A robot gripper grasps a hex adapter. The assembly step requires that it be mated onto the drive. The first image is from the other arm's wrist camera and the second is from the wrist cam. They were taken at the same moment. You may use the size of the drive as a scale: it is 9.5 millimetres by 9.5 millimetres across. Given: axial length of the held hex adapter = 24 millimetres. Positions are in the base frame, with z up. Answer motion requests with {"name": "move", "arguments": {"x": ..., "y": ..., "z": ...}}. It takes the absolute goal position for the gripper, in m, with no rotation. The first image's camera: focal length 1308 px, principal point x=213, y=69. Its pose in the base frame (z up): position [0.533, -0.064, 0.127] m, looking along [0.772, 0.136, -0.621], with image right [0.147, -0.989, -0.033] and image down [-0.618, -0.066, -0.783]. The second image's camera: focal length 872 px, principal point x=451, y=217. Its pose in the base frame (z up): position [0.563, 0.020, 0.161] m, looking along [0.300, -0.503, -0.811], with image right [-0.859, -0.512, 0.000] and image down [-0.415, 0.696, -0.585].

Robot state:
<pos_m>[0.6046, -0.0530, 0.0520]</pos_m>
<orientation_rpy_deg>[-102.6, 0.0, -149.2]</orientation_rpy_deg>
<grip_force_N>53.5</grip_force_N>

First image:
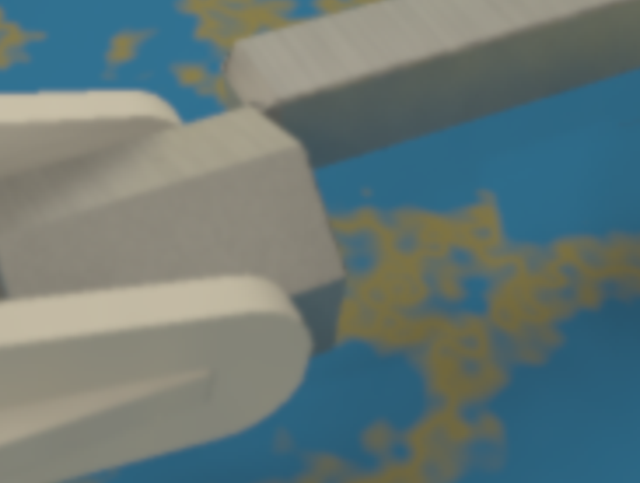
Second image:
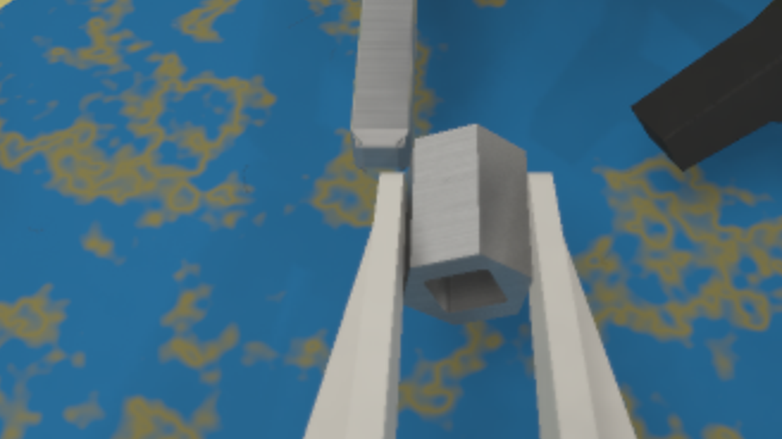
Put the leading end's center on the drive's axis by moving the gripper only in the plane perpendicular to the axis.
{"name": "move", "arguments": {"x": 0.6162, "y": -0.0461, "z": 0.0525}}
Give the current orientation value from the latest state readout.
[-102.6, 0.0, -149.2]
